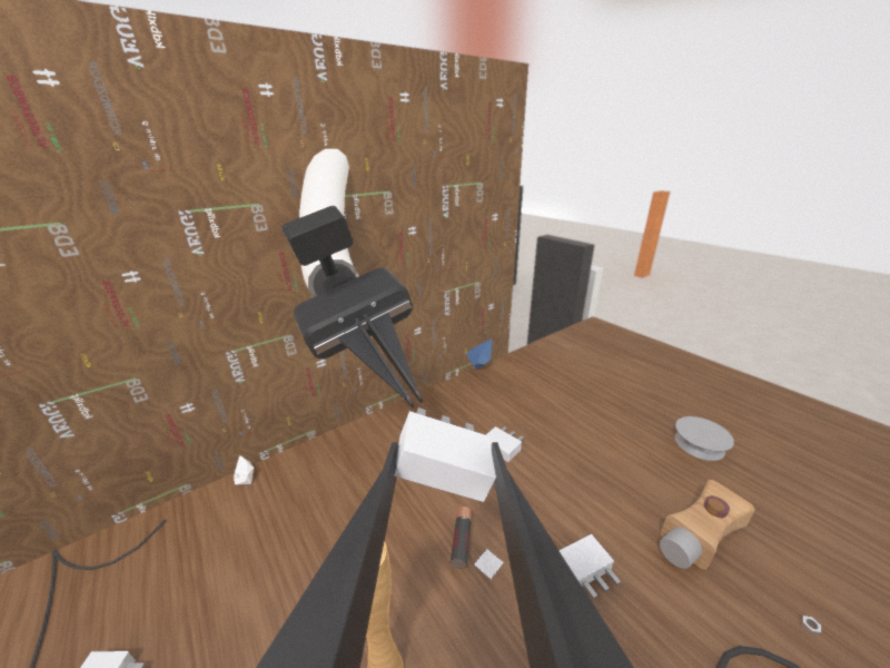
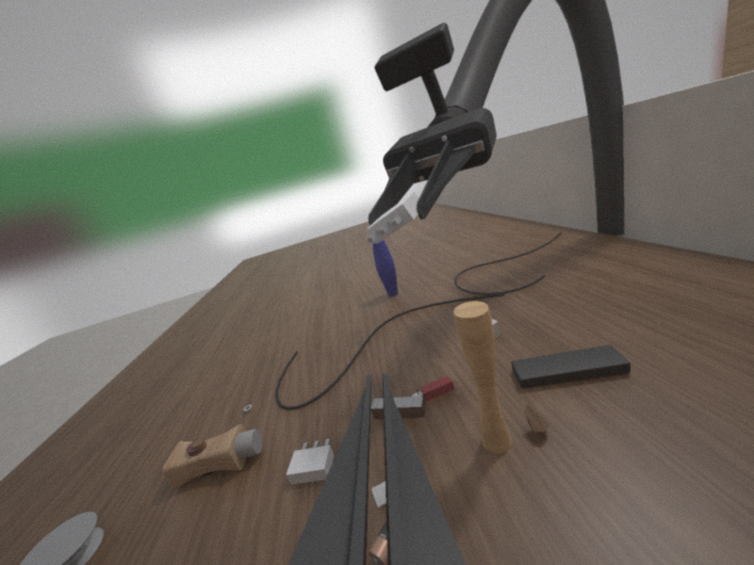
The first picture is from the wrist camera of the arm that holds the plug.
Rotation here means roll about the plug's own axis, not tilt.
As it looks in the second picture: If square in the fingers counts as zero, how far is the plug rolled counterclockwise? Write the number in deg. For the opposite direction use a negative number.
20
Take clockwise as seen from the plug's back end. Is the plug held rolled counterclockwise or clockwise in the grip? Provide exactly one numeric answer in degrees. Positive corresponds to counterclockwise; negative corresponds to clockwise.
-20
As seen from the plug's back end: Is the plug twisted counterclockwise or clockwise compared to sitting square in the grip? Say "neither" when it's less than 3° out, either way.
Clockwise
